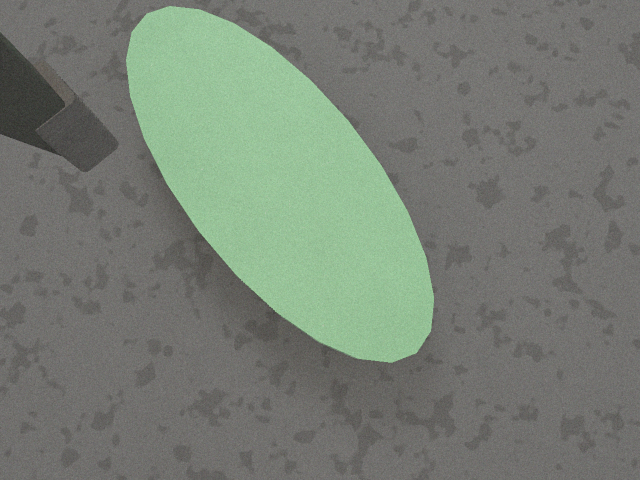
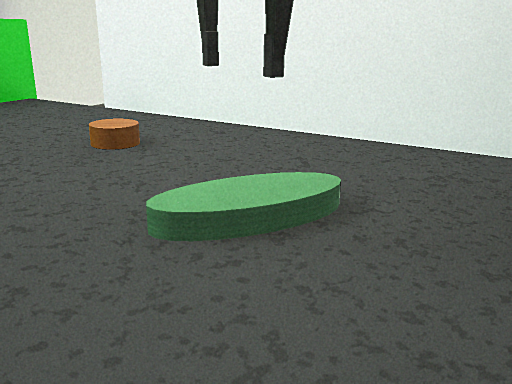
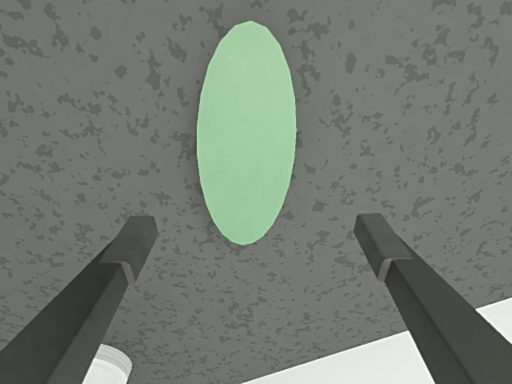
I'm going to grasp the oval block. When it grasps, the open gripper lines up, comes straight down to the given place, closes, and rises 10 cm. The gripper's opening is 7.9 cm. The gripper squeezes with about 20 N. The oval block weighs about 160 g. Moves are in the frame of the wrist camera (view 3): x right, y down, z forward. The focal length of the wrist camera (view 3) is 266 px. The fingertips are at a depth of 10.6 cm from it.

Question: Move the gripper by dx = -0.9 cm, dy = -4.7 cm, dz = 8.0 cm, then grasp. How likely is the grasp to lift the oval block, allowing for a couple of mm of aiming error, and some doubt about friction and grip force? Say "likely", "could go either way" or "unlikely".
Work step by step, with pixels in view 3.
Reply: Open fingertips: (186, 144) and (299, 142)
Their height above the table: 1.6 cm
Way in: clear.
The fingers overlap it by 0.5 cm from their tips.
Width at the pads: 6.7 cm
Once gripped, the pads press on it head-on.
Weight: about 160 g
Center of mass: (246, 151), 0.8 cm horizontally from the middle of where it's gripped
The pads can hold that.
Answer: likely

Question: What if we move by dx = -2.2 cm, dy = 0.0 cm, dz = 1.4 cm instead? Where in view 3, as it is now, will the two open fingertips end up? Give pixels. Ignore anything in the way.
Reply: (119, 221) and (293, 219)
